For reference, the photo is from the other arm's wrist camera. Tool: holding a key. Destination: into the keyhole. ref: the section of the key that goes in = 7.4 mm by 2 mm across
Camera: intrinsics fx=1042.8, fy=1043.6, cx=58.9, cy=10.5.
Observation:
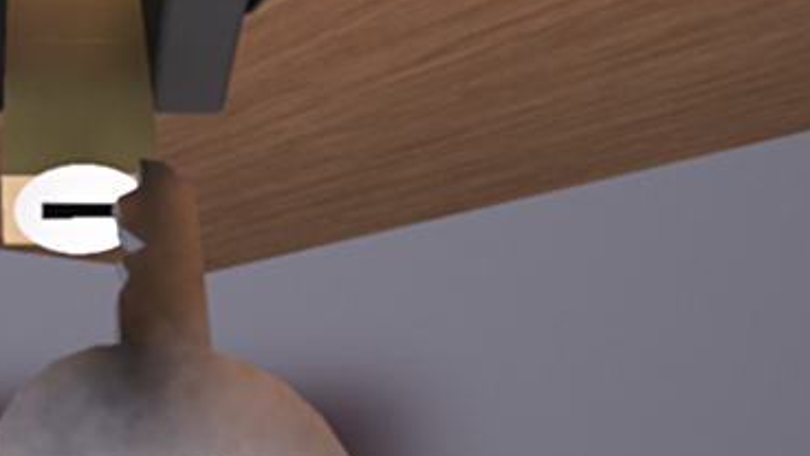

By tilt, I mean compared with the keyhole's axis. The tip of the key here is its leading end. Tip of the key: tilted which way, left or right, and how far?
2° to the right
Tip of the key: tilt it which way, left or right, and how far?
2° to the left
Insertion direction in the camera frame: [-0.02, -0.63, 0.77]
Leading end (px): (149, 167)
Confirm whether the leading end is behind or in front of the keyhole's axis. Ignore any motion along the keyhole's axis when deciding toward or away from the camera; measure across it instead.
In front
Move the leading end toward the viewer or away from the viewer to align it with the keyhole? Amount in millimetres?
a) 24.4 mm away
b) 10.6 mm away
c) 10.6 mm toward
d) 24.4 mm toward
b
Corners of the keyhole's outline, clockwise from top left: (40, 201), (121, 201), (120, 219), (40, 219)
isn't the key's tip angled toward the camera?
yes
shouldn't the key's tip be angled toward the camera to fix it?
no
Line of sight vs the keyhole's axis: 50°
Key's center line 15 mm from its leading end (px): (160, 310)
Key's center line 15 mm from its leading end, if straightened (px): (165, 307)
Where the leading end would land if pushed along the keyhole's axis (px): (145, 132)
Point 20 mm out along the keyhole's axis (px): (88, 391)
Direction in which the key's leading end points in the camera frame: [0.01, -0.66, 0.75]
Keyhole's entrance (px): (80, 210)
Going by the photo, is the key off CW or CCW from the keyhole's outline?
It's off 8° CW.
